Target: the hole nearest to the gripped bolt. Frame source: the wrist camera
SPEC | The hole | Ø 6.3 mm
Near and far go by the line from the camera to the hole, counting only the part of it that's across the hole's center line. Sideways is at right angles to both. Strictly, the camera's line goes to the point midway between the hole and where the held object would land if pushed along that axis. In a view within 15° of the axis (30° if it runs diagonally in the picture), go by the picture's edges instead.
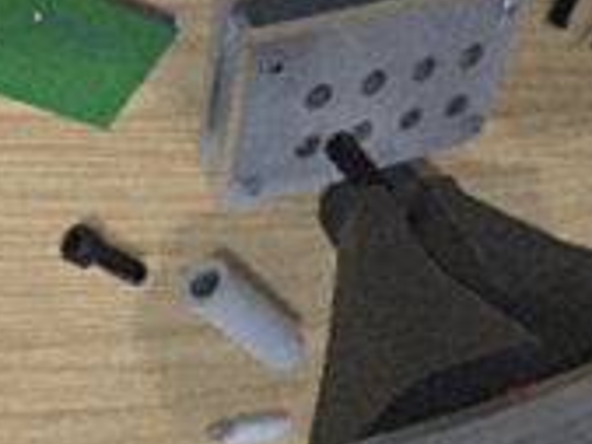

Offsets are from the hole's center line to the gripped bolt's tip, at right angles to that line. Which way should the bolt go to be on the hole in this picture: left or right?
right

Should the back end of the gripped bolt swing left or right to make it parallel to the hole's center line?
left

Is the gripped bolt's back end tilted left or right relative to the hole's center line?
right
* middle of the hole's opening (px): [319, 96]
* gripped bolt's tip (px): [336, 142]
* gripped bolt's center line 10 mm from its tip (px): [365, 176]
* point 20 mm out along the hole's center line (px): [367, 166]
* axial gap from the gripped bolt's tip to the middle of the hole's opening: 11.2 mm
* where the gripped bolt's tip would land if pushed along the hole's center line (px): [310, 104]
